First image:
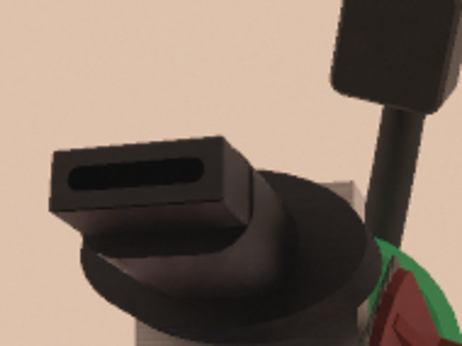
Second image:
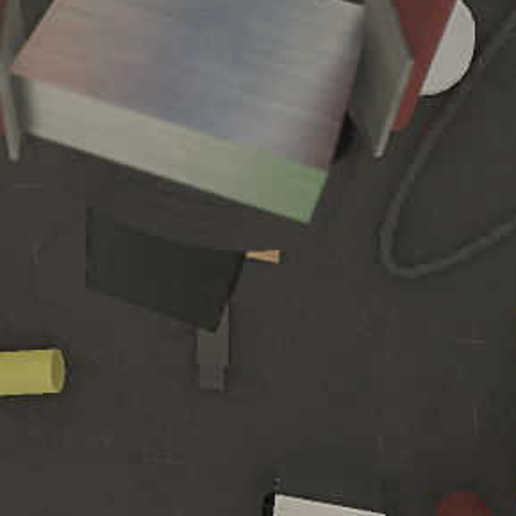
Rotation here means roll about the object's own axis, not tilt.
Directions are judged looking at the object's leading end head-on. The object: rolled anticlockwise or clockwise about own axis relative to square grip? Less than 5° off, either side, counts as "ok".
anticlockwise

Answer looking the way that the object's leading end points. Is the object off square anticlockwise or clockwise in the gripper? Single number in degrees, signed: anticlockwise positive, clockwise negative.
-20.7
